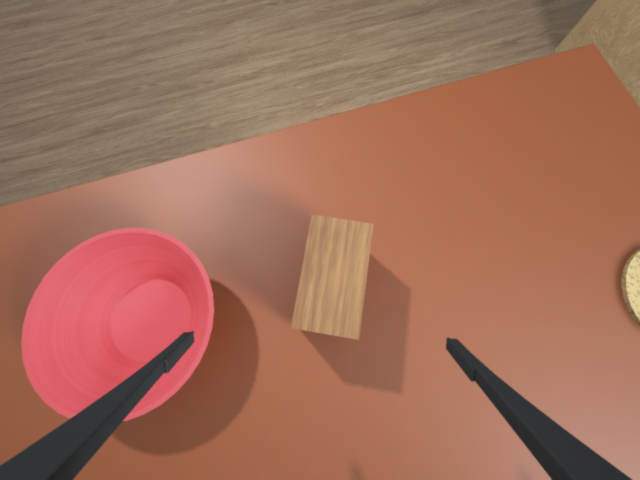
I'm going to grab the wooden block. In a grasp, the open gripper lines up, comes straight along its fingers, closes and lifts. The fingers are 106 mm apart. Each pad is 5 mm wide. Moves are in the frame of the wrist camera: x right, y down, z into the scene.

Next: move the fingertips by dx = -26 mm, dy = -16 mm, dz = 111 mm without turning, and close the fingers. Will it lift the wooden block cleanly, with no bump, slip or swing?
No
